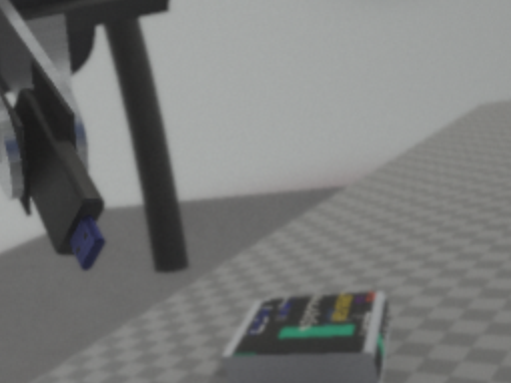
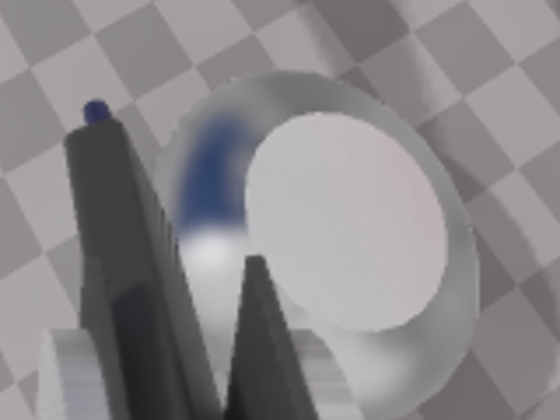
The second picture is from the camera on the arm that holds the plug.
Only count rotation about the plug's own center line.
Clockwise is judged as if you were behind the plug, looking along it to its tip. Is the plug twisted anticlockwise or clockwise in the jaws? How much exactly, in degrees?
anticlockwise, 24°

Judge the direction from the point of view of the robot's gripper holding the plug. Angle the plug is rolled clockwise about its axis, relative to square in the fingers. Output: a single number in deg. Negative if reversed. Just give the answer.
-24

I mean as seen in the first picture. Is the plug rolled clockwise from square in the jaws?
yes

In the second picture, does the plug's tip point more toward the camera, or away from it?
away
